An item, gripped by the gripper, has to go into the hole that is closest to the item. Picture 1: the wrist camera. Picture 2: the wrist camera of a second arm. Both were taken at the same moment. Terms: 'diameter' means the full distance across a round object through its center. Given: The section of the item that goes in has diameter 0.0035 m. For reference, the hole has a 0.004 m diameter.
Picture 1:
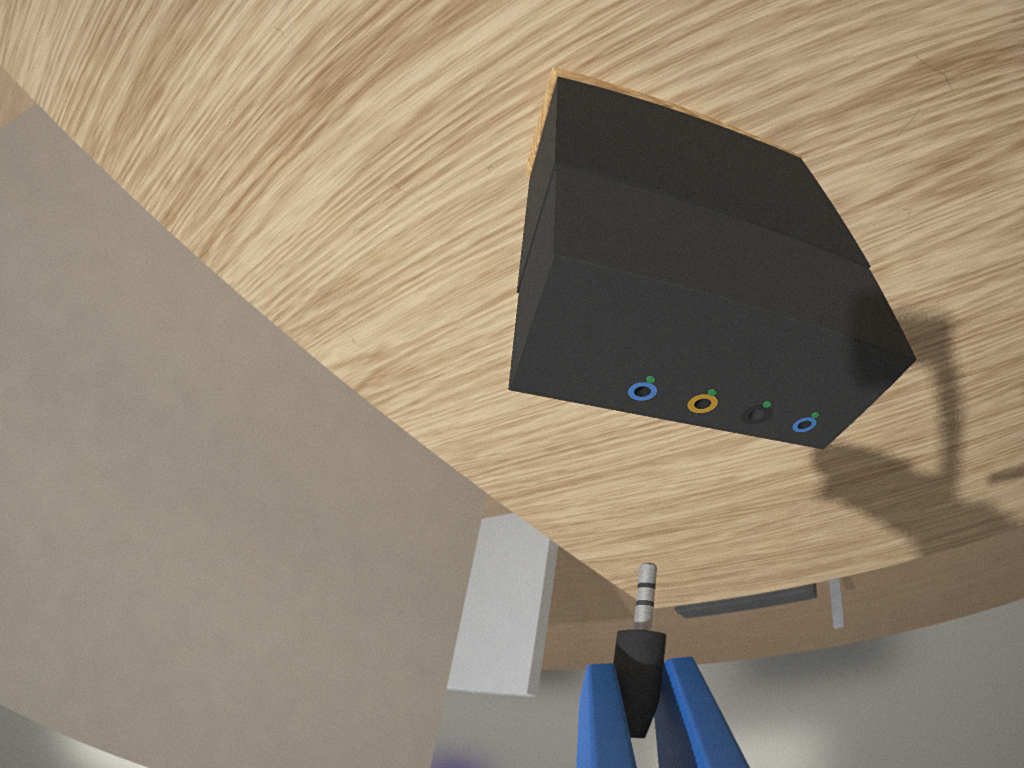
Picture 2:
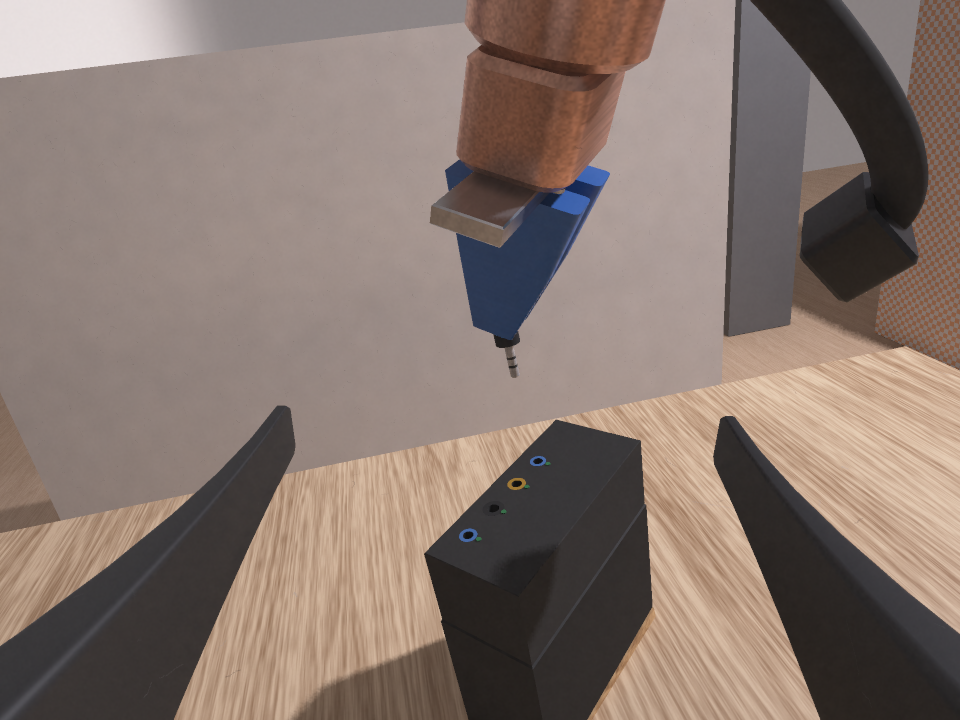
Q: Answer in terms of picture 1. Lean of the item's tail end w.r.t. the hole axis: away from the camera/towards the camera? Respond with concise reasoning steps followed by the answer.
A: If it were straight, the item would be seen about 70° from end-on
It's seen about 75° from end-on
Its tail end leans 75 - 70 = 5° away from the camera, so its leading end points towards the camera
Answer: away
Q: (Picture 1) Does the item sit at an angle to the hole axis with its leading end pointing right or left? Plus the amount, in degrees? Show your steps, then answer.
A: Leading end at (648, 564)
30 mm back along its center line: (631, 715)
If it were straight, that would be at (650, 715)
The difference has a component of 18.6 px left
At about 5.54 px/mm, that's 18.6 / 5.54 = 3.4 mm
Its tail end leans asin(3.4 / 30) = 7° that way, so its leading end points right
Answer: right, 7 degrees
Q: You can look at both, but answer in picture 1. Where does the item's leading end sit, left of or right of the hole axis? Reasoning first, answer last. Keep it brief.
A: Leading end at (648, 564), hole at (642, 391)
Gap along the axis ≈ 40.0 mm
Pushed straight in, it lands at (639, 401)
Its miss has a component of 4.1 px left
Scale that way ≈ 4.26 px/mm
Offset = 4.1 / 4.26 = 1.0 mm
Answer: left
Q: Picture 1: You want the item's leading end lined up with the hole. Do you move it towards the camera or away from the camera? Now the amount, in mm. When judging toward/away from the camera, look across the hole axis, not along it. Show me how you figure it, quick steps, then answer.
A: Picture 1: leading end at (648, 564), hole at (642, 391)
Picture 2: leading end at (515, 376), hole at (537, 461)
Let g be the gap along the axis, d the offset away from picture 1's camera, and s the offset to the right in picture 1
s ≈ -1.0 mm
In picture 1 it looks 33.9 mm out along the axis: 0.79 g + 0.62 d = 33.9
In picture 2 it looks -3.6 mm across the axis (right is positive): -0.98 d - 0.21 s = -3.6
Solving: g = 39.9 mm, d = 3.9 mm
Answer: towards, 3.9 mm
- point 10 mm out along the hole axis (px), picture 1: (645, 427)
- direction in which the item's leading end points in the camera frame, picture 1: [0.17, -0.83, 0.53]
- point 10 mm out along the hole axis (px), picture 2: (534, 441)
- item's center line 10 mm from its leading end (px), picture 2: (510, 352)
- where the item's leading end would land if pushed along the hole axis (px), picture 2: (528, 459)
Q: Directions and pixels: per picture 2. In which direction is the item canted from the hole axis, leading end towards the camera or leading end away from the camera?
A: towards
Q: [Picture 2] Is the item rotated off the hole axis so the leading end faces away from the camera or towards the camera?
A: towards
